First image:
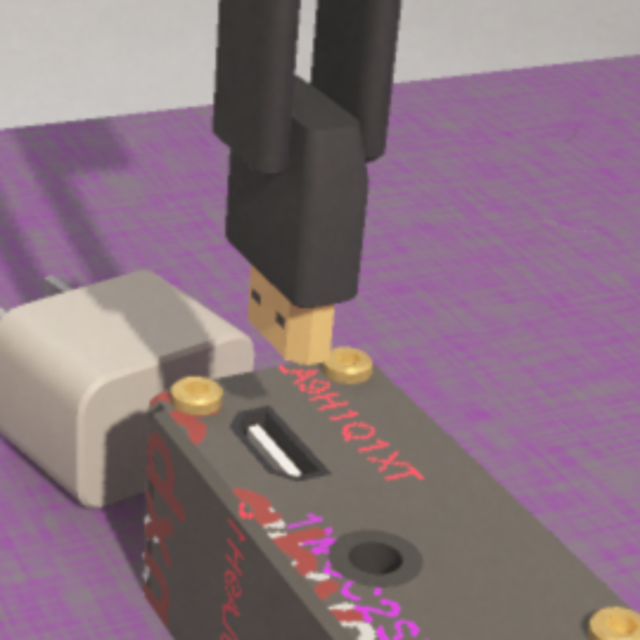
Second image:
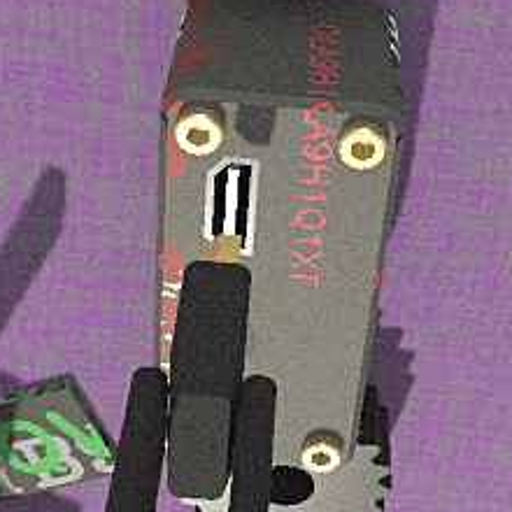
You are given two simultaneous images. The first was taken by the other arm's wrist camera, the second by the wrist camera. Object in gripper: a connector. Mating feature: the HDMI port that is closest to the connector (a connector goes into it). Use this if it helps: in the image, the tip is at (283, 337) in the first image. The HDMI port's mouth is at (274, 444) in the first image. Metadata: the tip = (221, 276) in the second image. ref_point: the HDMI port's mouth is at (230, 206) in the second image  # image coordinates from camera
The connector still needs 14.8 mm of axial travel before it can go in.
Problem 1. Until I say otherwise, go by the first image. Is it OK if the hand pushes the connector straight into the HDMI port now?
Yes. It's lined up and straight, so push it straight in.
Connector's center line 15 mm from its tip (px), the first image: (292, 219)
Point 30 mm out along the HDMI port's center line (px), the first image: (292, 217)
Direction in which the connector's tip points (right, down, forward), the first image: [-0.04, 0.84, 0.54]
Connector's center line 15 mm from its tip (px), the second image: (210, 358)
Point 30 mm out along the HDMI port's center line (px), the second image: (210, 358)
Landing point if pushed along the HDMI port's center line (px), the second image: (230, 206)
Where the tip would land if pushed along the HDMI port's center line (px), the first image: (274, 444)
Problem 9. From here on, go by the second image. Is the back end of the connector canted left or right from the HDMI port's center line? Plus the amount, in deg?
0°
